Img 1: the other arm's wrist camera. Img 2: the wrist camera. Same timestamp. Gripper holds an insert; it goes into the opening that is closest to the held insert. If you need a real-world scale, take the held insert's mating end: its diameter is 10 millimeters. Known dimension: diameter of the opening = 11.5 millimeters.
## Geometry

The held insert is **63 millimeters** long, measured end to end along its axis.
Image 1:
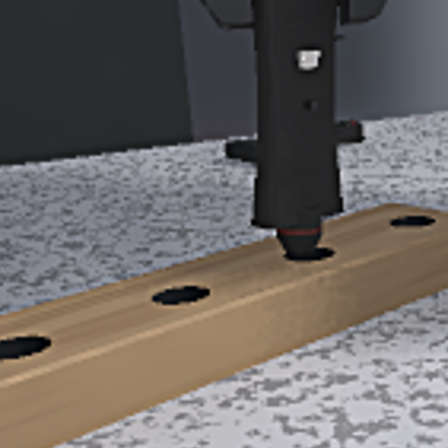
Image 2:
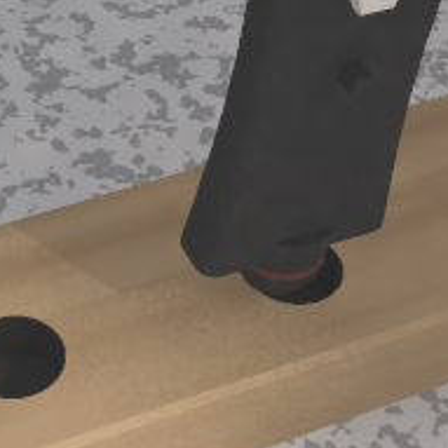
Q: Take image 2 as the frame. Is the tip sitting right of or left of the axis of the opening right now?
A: left

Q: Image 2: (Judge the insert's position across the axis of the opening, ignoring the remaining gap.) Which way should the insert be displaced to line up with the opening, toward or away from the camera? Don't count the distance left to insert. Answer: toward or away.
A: away

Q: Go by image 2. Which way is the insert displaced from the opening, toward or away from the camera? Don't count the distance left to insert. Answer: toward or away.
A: toward
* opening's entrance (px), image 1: (309, 254)
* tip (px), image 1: (299, 248)
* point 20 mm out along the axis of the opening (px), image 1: (302, 165)
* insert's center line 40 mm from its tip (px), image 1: (296, 62)
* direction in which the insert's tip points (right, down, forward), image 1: [-0.02, 0.95, 0.30]
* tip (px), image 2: (271, 271)
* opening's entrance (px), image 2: (293, 266)
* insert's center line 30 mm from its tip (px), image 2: (327, 65)
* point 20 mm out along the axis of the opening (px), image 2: (319, 136)
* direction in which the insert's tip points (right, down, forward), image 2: [-0.02, 0.66, 0.75]
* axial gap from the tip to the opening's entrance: 2 mm
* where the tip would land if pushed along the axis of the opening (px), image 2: (268, 285)
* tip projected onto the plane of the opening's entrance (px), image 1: (300, 259)

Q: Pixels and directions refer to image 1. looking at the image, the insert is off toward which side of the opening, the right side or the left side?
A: the left side

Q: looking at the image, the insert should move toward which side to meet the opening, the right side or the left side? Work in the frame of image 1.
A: the right side
